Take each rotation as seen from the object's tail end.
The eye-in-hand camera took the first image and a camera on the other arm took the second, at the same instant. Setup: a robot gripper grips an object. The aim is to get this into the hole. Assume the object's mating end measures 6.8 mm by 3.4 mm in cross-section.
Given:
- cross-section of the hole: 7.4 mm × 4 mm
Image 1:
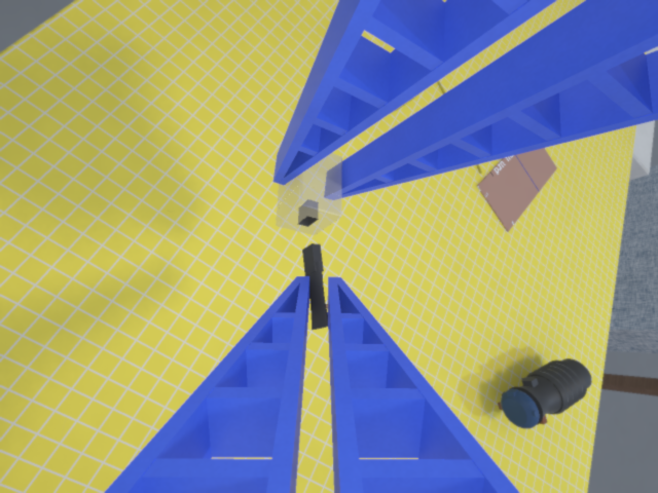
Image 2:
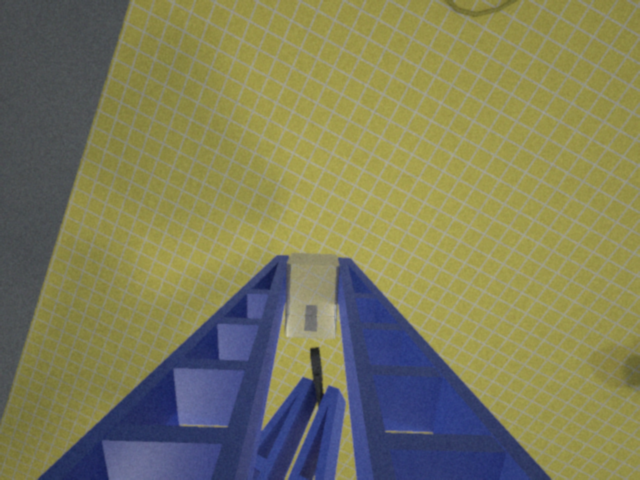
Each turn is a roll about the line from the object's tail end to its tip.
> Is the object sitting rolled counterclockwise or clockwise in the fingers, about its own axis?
Clockwise
